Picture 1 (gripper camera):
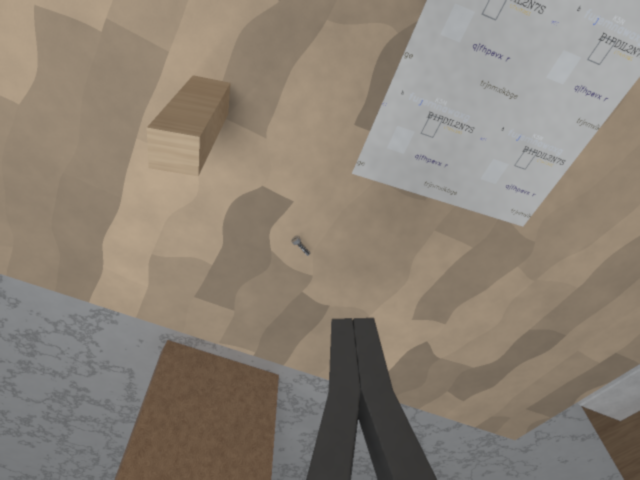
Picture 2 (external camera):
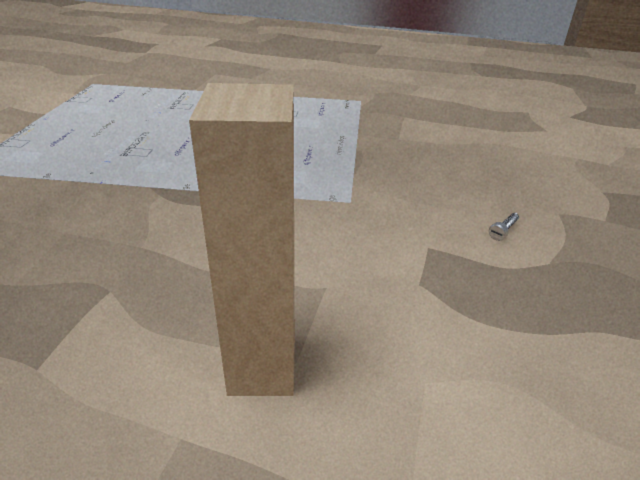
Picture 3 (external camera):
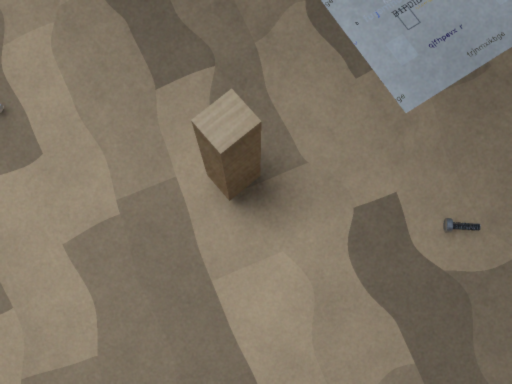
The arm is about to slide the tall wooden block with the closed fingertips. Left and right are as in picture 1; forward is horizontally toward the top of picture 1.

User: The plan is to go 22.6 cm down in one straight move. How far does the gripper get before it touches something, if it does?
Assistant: All the way
